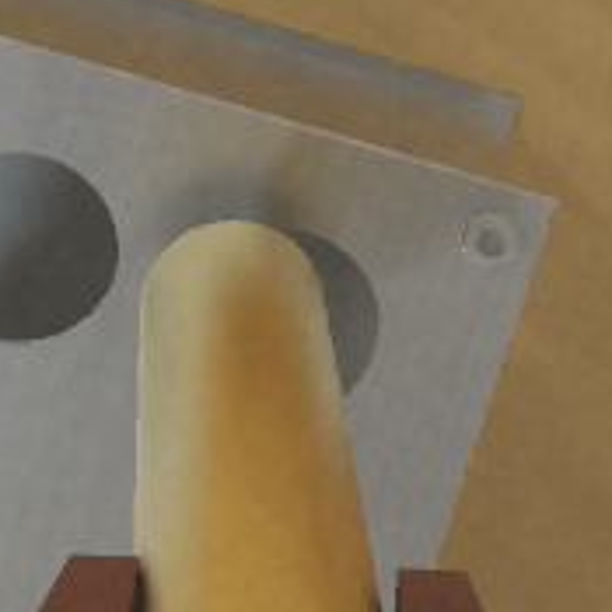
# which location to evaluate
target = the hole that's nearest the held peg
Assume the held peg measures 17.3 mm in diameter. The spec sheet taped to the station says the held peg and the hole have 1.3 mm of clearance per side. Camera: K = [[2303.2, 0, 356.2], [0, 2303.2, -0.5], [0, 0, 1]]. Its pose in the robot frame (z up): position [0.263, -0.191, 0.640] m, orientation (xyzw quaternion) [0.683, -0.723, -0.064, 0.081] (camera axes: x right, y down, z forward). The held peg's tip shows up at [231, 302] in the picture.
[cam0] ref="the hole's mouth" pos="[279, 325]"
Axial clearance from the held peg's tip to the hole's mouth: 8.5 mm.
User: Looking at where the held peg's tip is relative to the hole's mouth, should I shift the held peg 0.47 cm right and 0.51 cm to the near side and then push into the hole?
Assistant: No. That move goes the wrong way. Tilt the held peg's back end 3° left, pivoting on its tip. Shift the held peg 0.47 cm right and 0.51 cm to the far side. Then guide it straight in.

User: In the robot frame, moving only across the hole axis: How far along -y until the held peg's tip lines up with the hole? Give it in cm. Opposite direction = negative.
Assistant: 0.41

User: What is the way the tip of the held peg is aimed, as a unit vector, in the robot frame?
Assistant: [0.04, 0.05, -1.00]

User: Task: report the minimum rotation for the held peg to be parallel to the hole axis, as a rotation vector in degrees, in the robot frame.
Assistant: [-3, 2, 0]

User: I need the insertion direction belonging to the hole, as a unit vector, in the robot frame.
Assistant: [0.00, 0.00, -1.00]

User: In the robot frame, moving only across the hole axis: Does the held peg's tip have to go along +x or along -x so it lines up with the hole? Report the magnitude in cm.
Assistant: 0.55 cm -x

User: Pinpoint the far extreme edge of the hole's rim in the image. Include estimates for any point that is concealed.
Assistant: [275, 419]

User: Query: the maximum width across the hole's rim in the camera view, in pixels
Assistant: 201

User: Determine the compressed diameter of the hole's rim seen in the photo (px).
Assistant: 190

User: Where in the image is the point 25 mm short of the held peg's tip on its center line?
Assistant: [240, 410]

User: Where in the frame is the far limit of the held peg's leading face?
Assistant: [228, 375]

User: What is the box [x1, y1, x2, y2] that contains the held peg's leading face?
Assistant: [153, 229, 309, 375]

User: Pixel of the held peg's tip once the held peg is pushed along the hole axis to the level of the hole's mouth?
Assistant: [233, 274]

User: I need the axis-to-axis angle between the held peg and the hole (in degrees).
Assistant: 4
